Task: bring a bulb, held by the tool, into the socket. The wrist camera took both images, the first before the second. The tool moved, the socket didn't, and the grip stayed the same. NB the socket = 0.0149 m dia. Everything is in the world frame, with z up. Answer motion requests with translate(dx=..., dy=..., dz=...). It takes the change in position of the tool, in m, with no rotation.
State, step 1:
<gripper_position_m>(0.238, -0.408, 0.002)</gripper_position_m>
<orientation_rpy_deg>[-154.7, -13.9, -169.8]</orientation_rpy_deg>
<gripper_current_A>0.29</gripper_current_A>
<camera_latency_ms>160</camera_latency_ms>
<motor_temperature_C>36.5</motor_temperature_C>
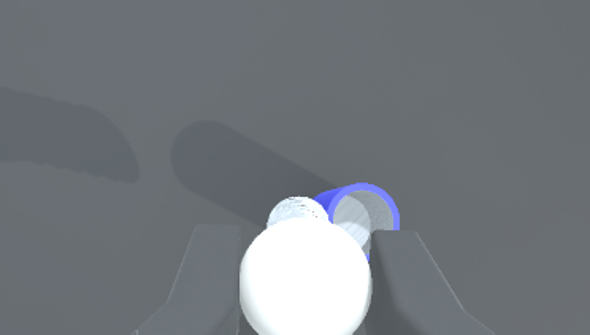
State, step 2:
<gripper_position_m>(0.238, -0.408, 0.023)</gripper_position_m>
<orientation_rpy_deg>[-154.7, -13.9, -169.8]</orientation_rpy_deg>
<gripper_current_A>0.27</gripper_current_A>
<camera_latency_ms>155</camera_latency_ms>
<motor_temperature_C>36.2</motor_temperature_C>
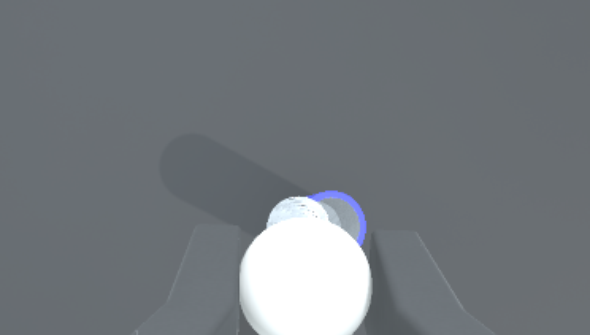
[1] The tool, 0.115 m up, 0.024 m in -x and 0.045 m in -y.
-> translate(dx=-0.024, dy=-0.045, dz=0.115)
